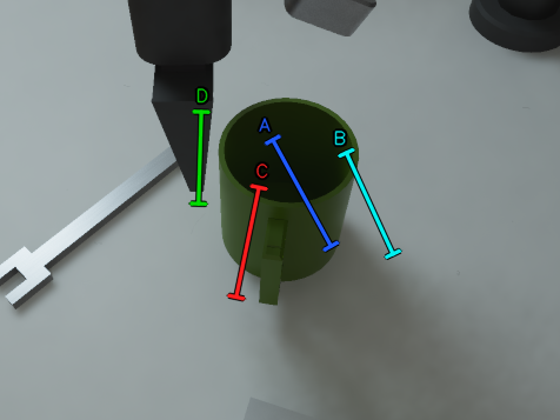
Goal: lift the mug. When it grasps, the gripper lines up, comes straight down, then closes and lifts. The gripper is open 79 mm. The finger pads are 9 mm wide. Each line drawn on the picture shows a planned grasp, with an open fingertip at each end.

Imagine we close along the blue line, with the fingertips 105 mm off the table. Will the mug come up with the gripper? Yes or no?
No
